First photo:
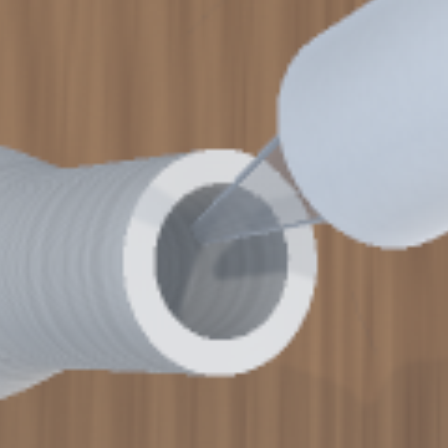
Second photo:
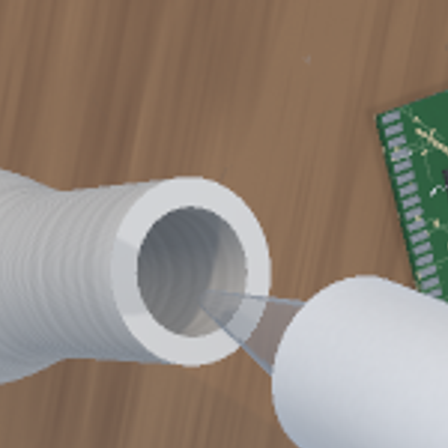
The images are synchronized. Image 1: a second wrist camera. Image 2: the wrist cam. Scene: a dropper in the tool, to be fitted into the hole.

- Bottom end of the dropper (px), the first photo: (204, 231)
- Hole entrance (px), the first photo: (222, 261)
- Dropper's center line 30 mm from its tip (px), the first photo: (421, 110)
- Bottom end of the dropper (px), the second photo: (207, 300)
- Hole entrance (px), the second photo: (193, 272)
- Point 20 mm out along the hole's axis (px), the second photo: (314, 269)
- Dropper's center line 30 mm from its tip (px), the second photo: (389, 387)
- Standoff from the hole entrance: 0.4 mm
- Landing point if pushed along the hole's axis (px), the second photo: (205, 300)
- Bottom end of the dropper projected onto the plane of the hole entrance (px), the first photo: (201, 231)

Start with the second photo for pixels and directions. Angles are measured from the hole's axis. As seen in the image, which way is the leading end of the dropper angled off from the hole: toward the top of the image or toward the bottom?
top

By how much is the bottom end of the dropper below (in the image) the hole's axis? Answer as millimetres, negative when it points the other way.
+2.5

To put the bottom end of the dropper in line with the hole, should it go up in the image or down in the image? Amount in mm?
Up, 2.5 mm

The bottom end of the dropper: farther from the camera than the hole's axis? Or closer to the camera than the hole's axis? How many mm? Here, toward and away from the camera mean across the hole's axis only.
Farther, 1.3 mm

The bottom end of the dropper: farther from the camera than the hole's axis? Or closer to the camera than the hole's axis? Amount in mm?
Farther, 1.3 mm

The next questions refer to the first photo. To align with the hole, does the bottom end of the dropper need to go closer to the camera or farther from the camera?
Farther
